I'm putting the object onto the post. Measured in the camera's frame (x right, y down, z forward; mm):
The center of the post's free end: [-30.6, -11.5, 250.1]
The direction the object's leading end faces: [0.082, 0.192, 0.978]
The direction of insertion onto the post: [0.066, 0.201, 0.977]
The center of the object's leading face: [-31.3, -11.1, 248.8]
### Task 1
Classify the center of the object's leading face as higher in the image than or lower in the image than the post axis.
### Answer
lower
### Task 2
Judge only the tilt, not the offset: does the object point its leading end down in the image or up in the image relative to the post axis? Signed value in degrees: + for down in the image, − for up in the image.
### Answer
0
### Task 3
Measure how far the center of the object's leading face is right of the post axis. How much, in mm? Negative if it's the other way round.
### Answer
-0.6
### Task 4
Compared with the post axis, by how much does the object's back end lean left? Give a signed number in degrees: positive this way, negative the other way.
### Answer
+1
